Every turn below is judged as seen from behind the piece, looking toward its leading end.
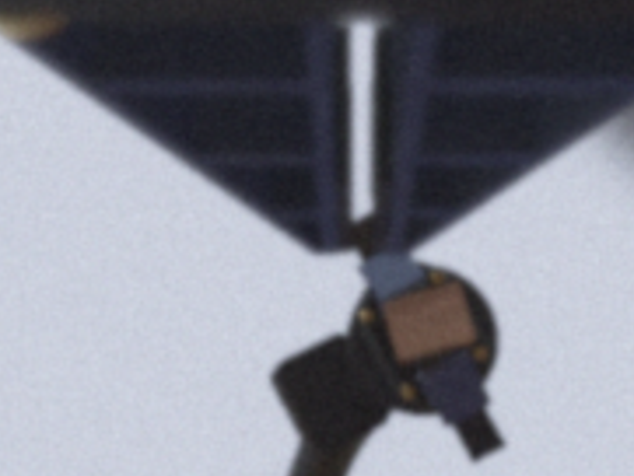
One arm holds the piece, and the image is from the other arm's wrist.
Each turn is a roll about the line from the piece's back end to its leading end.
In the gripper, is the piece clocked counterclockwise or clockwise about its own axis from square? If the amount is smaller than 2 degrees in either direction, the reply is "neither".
Counterclockwise

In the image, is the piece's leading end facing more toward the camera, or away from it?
Toward
